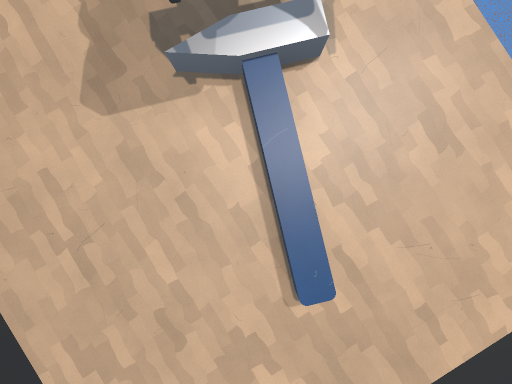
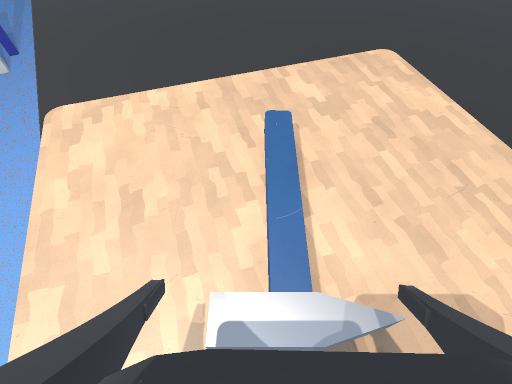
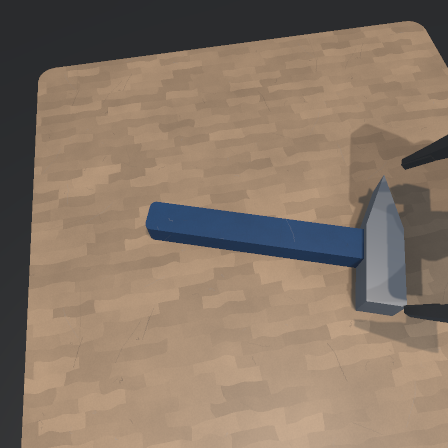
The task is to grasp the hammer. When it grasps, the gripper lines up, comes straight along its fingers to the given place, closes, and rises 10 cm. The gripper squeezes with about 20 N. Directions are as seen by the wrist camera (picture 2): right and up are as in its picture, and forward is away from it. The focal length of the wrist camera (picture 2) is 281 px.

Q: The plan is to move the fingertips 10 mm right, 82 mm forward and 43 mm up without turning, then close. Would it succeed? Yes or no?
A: No

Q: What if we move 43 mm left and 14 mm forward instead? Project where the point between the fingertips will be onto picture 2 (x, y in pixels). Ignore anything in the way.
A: (174, 277)

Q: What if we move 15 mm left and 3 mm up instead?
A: (239, 279)

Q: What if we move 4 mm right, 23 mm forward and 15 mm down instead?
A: (285, 304)

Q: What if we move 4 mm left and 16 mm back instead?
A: (272, 305)

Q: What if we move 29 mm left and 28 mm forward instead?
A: (213, 267)

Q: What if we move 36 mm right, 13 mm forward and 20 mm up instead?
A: (367, 229)

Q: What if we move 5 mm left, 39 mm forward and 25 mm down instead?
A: (263, 311)

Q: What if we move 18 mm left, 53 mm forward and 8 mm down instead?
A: (240, 269)
